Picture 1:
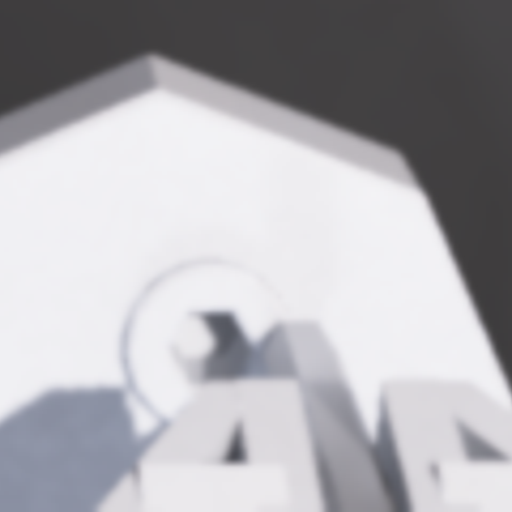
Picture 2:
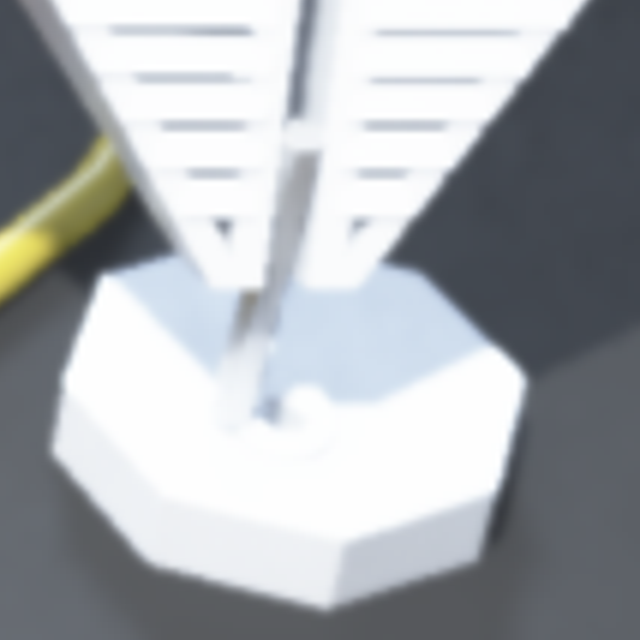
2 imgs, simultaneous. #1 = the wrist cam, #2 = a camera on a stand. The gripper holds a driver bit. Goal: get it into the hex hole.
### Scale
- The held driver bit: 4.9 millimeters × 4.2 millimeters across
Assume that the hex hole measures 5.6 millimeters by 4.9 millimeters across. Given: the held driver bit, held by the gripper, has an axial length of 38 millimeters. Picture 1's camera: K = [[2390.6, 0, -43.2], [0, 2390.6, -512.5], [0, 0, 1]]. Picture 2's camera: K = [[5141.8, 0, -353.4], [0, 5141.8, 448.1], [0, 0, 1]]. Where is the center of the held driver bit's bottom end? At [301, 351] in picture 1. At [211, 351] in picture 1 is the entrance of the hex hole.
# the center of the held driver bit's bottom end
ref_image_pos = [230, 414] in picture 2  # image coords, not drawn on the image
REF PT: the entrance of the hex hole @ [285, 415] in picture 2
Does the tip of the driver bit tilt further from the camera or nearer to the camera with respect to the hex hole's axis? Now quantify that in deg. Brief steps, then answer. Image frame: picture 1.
If it were straight, the driver bit would be seen about 21° from end-on
It's seen about 17° from end-on
Its tail end leans 21 - 17 = 4° nearer to the camera, so its tip points further from the camera
=> further, 4 degrees

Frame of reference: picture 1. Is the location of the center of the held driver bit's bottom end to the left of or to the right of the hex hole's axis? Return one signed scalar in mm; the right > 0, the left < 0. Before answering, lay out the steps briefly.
Tip at [301, 351], hex hole at [211, 351]
Gap along the axis ≈ 0.3 mm
Pushed straight in, it lands at [300, 349]
Its miss has a component of 86.2 px to the right
Scale that way ≈ 15.42 px/mm
Offset = 86.2 / 15.42 = 5.6 mm
=> 5.6

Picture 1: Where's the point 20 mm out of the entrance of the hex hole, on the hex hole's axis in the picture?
[241, 482]

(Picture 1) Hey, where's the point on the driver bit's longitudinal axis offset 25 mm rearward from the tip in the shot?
[347, 490]

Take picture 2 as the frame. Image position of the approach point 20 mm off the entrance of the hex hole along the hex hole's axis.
[317, 264]

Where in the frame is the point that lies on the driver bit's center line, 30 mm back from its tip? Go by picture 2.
[288, 196]

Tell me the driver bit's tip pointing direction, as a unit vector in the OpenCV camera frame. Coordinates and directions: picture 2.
[-0.11, 0.71, 0.70]

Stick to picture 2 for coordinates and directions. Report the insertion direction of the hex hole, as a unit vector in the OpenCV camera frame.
[-0.08, 0.75, 0.65]

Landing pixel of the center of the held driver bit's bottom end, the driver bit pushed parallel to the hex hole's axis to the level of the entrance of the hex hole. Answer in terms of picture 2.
[230, 416]

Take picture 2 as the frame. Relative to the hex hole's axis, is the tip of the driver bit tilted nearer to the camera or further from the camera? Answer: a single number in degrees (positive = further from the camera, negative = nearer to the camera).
3
